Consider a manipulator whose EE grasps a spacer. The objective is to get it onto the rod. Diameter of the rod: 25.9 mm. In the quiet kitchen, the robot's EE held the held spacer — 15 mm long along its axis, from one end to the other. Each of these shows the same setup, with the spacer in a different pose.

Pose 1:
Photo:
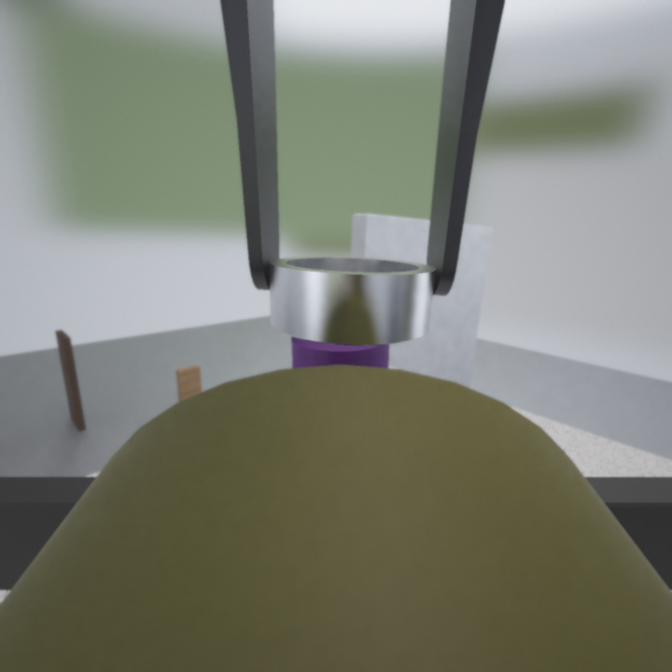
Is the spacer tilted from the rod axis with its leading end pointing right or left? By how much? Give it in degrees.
2.2° left

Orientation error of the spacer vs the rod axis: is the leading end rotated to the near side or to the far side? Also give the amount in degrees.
1.3° to the far side

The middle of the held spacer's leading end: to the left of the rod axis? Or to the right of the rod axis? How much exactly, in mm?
2.4 mm right

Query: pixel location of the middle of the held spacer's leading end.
[349, 321]

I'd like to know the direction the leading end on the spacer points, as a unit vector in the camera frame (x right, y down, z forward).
[-0.04, 0.95, 0.30]

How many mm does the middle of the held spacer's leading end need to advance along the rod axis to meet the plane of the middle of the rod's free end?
4.2 mm

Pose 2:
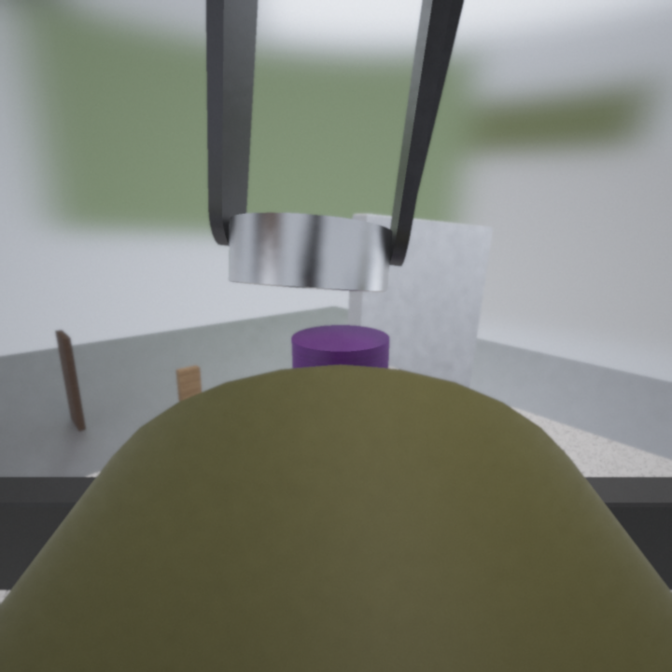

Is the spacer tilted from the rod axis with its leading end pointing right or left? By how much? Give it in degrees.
4.1° left

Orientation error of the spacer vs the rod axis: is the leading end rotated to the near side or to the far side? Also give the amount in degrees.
6.4° to the near side

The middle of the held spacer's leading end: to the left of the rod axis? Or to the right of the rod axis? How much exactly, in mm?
8.0 mm left

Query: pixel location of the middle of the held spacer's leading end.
[309, 286]

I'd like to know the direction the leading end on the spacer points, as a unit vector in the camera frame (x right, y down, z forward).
[-0.07, 0.98, 0.16]

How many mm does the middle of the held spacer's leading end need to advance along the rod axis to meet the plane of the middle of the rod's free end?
13.0 mm
